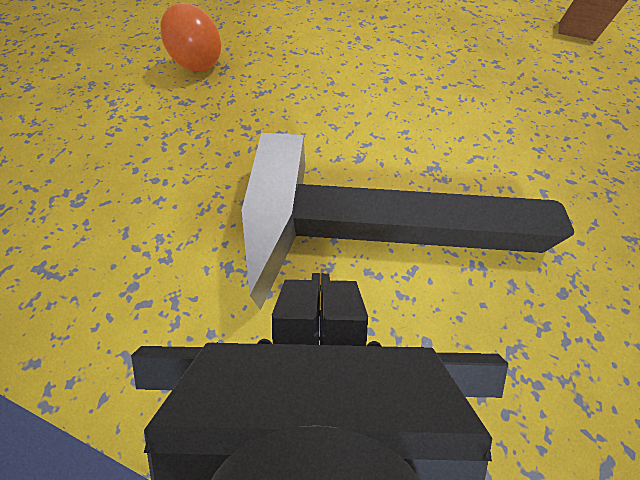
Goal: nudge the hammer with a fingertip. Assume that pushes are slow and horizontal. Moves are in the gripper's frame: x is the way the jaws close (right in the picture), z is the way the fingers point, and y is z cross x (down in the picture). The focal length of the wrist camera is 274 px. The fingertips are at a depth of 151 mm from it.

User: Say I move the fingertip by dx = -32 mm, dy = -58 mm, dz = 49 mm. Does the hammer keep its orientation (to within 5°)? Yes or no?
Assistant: Yes
